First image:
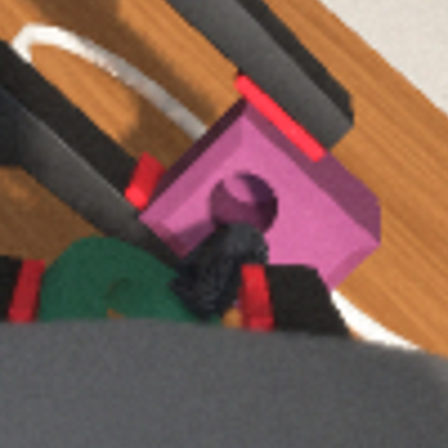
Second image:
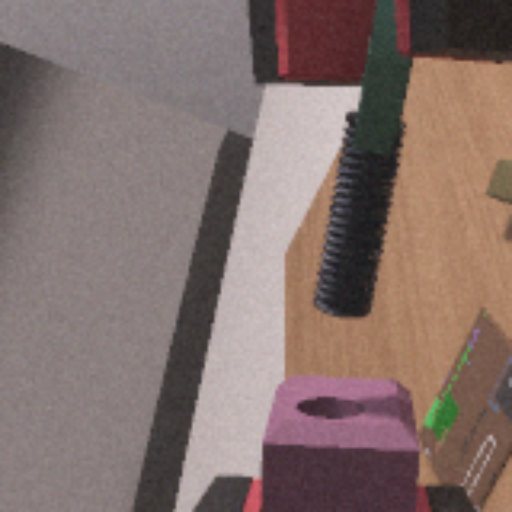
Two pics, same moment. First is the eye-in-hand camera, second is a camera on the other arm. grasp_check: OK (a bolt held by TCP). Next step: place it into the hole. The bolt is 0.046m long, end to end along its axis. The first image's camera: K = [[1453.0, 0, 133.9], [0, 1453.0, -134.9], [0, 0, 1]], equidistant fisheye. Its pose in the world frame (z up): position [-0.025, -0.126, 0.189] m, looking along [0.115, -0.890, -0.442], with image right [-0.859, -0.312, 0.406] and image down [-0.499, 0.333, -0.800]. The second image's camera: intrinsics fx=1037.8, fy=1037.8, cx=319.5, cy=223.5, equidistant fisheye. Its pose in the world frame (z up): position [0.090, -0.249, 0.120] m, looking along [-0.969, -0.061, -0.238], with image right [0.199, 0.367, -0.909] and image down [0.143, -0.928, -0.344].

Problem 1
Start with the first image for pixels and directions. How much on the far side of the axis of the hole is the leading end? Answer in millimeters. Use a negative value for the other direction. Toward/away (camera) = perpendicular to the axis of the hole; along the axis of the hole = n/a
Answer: 1.6

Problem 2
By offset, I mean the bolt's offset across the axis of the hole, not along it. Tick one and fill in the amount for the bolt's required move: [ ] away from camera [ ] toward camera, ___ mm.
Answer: Toward camera, 1.6 mm

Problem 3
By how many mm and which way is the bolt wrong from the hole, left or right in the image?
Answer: 1.2 mm right

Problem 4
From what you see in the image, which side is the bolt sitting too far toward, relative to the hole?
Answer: The right

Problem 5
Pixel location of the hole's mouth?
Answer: [243, 206]

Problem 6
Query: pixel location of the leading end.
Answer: [239, 251]

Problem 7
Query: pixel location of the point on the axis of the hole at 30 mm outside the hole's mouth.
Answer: [219, 281]

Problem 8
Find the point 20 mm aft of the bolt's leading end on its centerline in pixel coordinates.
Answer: [186, 303]

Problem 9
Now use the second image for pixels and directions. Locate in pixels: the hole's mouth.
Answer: [330, 407]

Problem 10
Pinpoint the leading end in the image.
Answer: [341, 307]

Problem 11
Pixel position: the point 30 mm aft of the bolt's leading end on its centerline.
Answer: [383, 82]

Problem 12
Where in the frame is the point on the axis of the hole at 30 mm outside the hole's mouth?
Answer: [340, 180]

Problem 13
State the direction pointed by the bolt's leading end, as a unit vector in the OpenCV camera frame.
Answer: [-0.16, 0.94, 0.28]

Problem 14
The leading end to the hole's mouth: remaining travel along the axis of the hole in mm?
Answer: 13.2 mm

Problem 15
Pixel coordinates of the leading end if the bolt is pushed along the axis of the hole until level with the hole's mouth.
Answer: [337, 403]

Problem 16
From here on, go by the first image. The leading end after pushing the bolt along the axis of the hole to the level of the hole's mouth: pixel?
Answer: [248, 220]
